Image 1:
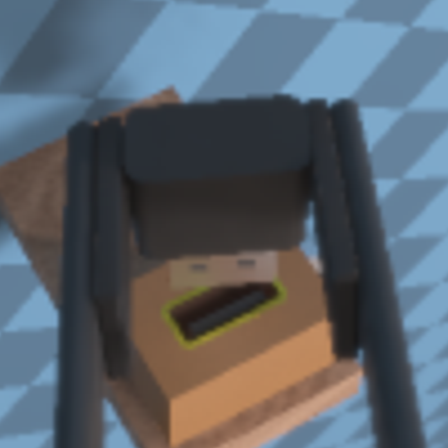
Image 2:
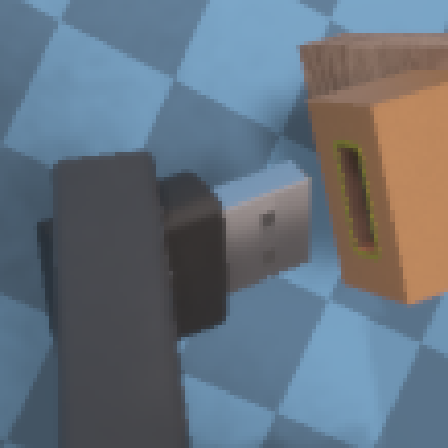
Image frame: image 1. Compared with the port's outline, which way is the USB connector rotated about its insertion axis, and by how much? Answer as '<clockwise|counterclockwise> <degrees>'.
clockwise 26
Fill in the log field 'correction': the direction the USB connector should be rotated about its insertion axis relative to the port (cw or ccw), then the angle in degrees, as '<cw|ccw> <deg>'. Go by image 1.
ccw 26
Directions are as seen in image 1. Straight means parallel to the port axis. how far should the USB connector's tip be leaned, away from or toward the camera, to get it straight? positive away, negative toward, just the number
-3°
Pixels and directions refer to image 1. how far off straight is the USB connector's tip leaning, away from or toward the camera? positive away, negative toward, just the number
+3°
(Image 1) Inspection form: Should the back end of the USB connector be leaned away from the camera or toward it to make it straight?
The back end should be leaned 3° away from the camera.
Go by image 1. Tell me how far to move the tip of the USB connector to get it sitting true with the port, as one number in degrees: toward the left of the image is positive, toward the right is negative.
2°
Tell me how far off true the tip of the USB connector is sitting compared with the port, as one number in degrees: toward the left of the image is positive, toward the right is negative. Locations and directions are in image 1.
-2°
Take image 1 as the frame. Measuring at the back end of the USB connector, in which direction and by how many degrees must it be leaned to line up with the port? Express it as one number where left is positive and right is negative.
-2°
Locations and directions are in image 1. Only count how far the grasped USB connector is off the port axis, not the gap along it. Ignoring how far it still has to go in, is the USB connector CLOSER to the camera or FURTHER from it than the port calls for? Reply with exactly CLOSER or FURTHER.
FURTHER
